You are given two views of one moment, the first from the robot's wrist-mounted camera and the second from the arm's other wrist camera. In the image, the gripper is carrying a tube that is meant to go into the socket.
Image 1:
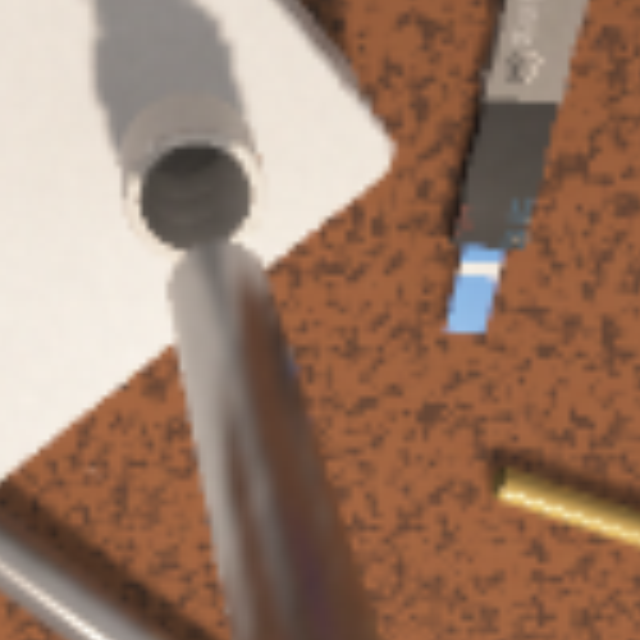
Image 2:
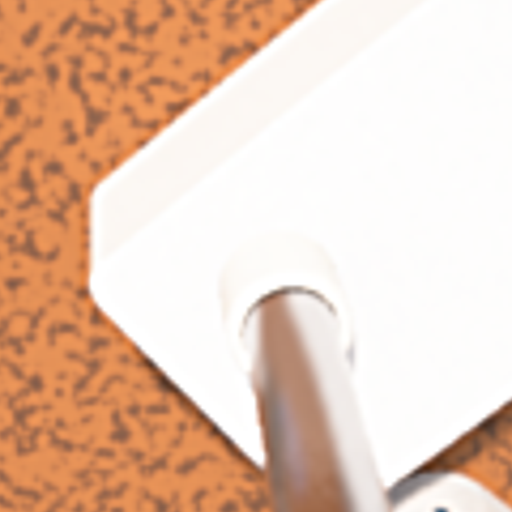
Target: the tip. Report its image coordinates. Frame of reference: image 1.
x=217, y=287

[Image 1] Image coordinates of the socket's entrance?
x=195, y=198

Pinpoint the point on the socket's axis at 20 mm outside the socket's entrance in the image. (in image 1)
x=211, y=279

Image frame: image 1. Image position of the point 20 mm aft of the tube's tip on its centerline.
x=243, y=394

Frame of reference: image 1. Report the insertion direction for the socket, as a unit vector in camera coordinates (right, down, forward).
[0.00, -0.53, 0.85]

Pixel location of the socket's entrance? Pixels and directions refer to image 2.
x=290, y=331

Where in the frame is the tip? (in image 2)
x=290, y=335

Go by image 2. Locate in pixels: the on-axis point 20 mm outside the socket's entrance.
x=314, y=422

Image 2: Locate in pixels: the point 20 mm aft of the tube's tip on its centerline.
x=311, y=425

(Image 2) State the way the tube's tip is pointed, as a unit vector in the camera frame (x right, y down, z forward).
[0.03, -0.48, 0.87]

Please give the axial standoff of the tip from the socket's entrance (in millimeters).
11 mm

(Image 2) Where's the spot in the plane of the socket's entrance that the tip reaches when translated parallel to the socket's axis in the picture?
x=279, y=291

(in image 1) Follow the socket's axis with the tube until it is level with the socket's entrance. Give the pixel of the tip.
x=208, y=245

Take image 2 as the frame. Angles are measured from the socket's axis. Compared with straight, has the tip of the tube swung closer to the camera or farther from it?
farther

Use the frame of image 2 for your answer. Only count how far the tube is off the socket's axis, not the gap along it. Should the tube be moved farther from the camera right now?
Yes
